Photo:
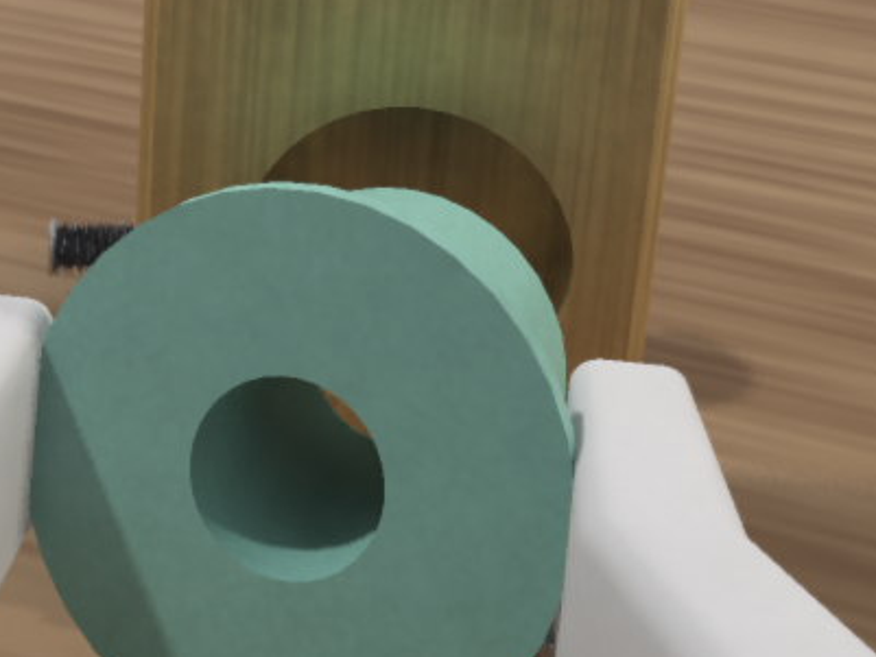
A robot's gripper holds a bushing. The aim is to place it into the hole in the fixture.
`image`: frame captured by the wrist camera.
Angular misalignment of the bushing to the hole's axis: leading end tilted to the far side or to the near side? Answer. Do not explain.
far side
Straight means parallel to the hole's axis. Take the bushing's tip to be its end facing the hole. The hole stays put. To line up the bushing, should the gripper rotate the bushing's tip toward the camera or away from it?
Rotate the tip 10° toward the camera.
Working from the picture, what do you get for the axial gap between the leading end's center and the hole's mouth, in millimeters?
14 mm
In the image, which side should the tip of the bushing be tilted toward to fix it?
Left
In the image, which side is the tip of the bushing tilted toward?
Right
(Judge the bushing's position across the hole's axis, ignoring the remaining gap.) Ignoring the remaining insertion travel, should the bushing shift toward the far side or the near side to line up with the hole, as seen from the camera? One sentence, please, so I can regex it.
It should shift toward the near side.
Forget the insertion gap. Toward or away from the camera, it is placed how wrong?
Too far away from the camera
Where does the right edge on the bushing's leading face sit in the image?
[563, 404]
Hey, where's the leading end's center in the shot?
[393, 361]
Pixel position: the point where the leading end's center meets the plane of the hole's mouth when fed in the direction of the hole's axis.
[405, 283]
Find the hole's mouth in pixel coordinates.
[406, 264]
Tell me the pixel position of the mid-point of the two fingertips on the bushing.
[304, 434]
